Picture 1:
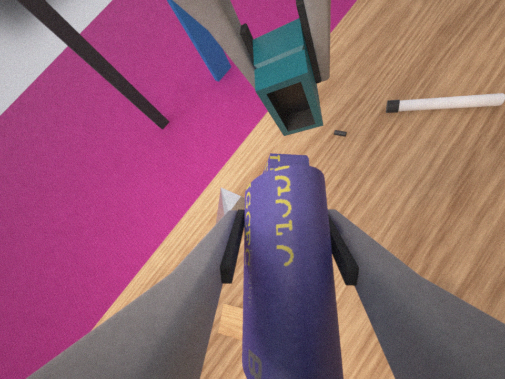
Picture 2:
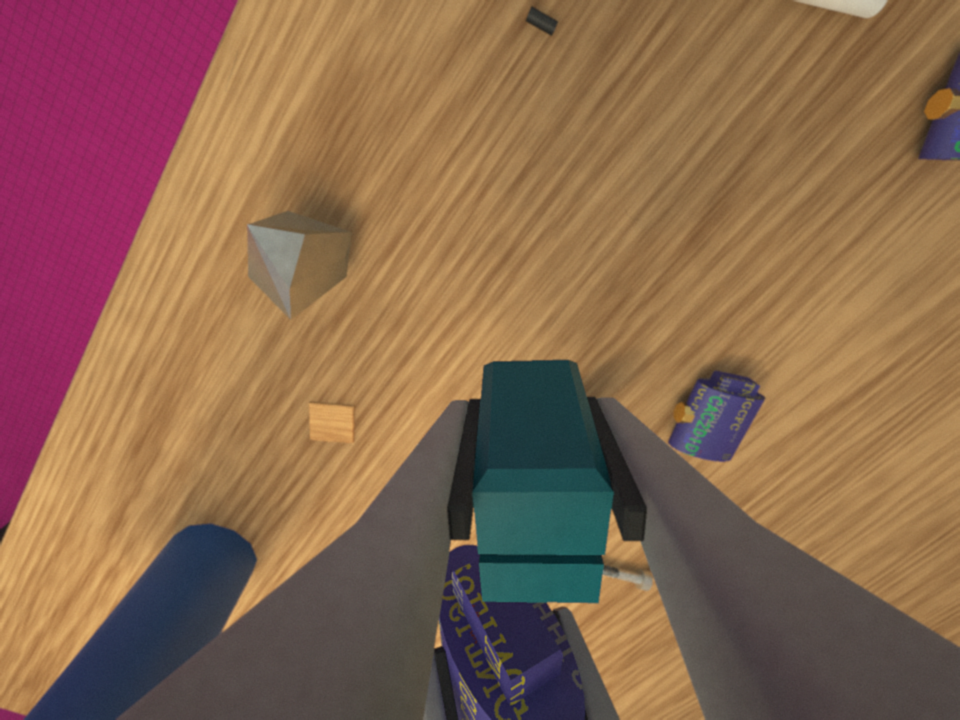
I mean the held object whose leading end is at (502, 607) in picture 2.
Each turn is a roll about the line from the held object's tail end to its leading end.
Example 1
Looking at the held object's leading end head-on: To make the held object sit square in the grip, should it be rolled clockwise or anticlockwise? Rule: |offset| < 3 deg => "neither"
clockwise

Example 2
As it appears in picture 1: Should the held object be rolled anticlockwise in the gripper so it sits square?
yes

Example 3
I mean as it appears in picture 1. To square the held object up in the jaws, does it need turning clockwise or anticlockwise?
anticlockwise

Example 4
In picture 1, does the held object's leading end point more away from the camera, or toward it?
away

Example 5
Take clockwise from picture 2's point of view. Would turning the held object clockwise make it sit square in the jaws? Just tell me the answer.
yes
